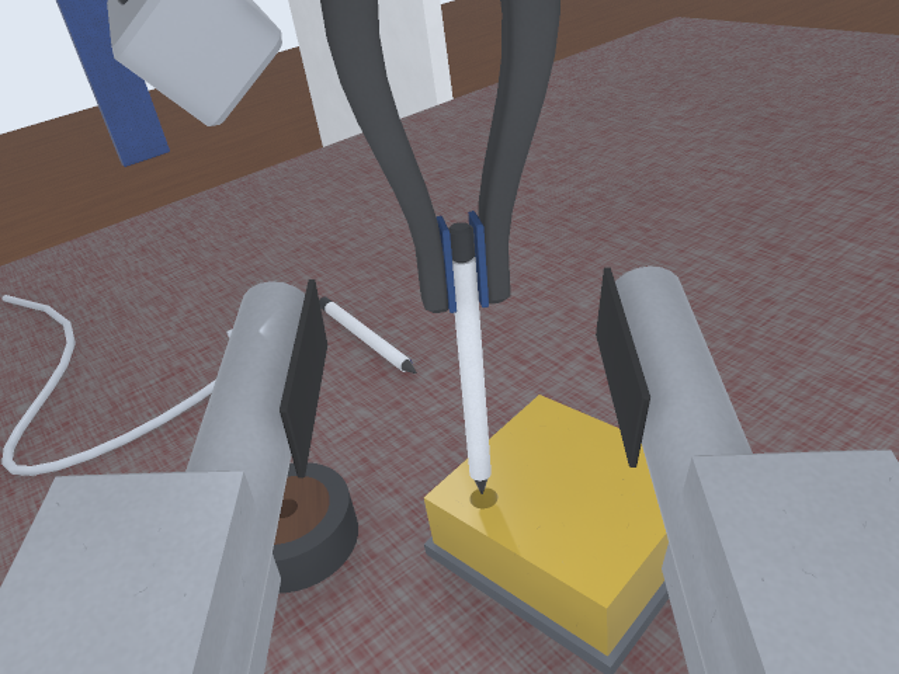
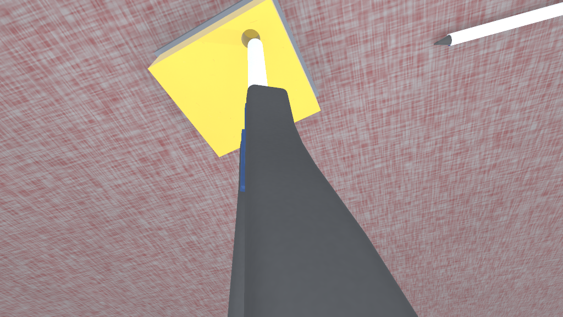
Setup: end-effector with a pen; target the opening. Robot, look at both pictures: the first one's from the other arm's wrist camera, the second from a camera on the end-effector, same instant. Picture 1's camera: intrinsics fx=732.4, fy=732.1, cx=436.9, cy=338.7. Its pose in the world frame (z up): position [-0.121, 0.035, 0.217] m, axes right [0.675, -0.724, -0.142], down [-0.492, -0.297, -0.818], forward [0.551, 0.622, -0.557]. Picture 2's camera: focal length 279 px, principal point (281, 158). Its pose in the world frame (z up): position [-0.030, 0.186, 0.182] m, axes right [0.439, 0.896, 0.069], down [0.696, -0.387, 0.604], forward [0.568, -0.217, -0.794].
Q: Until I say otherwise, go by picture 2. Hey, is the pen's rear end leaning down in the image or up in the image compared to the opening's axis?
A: down

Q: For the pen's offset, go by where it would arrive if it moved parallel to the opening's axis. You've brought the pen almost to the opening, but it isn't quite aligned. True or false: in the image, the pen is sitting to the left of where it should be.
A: False

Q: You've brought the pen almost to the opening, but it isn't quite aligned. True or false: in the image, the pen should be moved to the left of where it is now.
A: True

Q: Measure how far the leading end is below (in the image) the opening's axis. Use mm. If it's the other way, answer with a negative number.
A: 0.3

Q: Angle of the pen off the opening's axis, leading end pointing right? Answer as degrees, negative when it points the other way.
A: -1

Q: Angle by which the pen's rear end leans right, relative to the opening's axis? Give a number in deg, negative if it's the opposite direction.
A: 1
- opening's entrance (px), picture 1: (483, 498)
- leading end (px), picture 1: (482, 493)
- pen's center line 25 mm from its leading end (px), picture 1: (477, 437)
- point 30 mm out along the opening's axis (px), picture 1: (473, 433)
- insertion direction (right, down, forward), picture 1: [0.14, 0.82, 0.56]
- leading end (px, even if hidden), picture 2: (254, 39)
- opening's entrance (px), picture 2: (250, 39)
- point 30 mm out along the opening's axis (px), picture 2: (249, 57)
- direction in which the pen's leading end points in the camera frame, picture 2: [-0.09, -0.65, 0.75]
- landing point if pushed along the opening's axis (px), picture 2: (254, 39)
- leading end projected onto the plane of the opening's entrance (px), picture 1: (482, 493)

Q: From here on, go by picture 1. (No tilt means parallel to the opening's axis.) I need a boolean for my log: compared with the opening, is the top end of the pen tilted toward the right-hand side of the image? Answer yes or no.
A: yes

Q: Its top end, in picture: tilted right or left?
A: right
